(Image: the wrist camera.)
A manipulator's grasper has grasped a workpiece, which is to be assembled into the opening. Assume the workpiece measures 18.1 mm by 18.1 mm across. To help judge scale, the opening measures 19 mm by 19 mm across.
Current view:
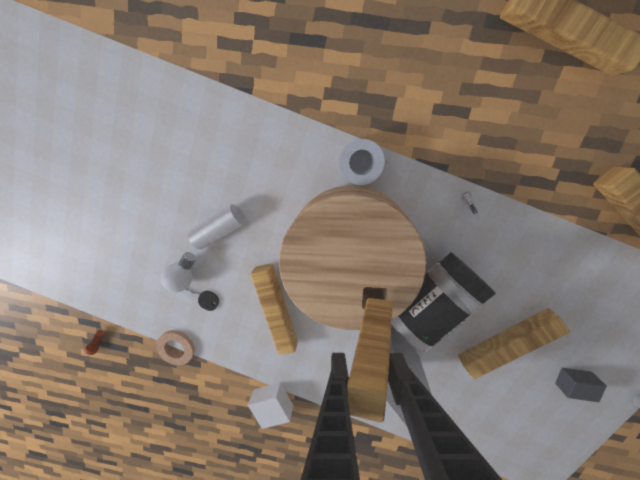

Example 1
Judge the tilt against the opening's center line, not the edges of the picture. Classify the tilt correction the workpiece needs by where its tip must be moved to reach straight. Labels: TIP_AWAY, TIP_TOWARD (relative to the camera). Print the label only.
TIP_TOWARD

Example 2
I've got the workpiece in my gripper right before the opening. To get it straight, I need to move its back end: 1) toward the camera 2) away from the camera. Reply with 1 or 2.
2

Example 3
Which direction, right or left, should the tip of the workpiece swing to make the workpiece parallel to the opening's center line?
left

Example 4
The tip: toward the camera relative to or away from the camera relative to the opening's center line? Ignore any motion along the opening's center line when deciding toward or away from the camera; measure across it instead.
away

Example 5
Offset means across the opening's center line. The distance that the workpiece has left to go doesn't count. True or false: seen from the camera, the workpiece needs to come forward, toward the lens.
True

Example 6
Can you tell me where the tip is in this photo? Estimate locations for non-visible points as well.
[379, 310]

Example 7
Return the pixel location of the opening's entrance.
[375, 299]

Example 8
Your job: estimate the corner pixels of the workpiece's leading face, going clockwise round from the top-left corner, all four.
[368, 298], [391, 301], [389, 322], [366, 318]

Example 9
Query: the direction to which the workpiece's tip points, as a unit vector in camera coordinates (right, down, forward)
[0.28, -0.30, 0.91]

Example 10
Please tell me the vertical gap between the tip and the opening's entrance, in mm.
10 mm

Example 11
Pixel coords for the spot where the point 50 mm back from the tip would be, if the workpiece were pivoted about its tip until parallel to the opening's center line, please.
[387, 356]

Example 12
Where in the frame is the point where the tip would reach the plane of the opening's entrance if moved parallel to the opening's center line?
[377, 303]

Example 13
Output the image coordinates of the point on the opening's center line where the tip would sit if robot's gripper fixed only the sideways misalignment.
[376, 305]
